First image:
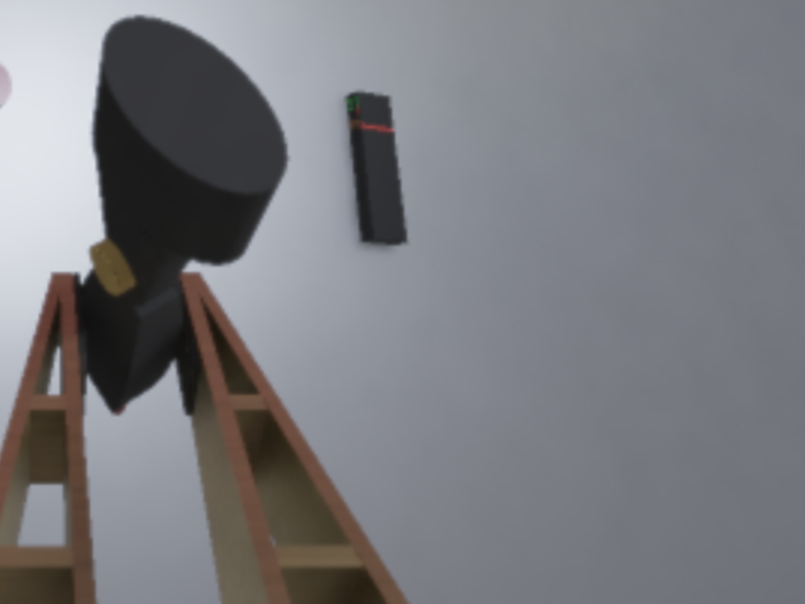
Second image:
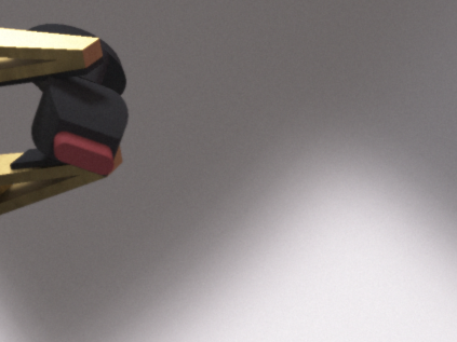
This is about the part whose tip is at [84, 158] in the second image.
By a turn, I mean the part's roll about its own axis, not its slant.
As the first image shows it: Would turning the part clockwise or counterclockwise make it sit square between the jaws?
clockwise
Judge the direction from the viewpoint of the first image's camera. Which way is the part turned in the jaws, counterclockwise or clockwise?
counterclockwise
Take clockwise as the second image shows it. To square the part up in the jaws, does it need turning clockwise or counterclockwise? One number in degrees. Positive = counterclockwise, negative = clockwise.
30.8
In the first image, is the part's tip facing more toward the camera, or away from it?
away
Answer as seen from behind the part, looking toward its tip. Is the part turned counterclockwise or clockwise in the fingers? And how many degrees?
30.8 degrees counterclockwise
